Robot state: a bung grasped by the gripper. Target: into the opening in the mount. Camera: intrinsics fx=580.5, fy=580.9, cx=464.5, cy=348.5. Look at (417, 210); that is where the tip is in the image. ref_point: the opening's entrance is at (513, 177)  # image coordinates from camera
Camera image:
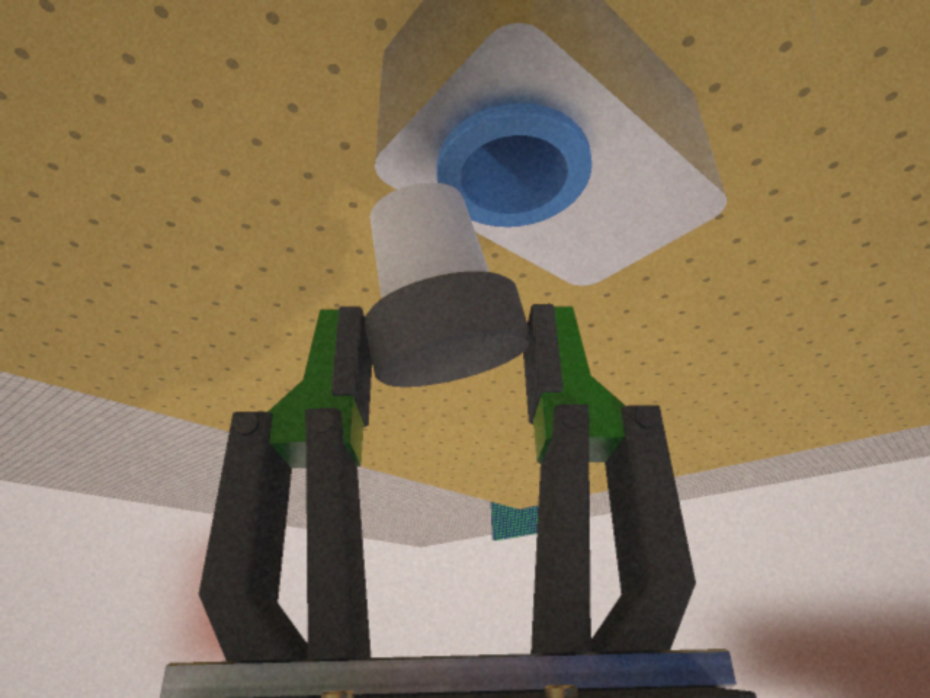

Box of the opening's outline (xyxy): [460, 135, 567, 213]
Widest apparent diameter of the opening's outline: 108 px
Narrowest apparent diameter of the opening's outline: 78 px
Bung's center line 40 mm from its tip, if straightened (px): (414, 351)
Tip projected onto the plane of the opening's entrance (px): (417, 182)
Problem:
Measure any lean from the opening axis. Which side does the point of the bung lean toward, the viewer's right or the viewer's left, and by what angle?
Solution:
The viewer's left, 12°
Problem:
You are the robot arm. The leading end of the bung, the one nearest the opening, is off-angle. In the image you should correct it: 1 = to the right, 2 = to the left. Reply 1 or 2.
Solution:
1
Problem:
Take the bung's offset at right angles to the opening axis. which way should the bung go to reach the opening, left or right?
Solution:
right
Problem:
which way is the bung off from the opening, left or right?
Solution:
left
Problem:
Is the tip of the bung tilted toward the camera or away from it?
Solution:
toward
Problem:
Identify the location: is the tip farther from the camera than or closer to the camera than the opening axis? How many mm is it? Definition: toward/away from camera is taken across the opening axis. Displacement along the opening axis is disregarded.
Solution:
Farther, 1 mm
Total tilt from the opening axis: 17 deg
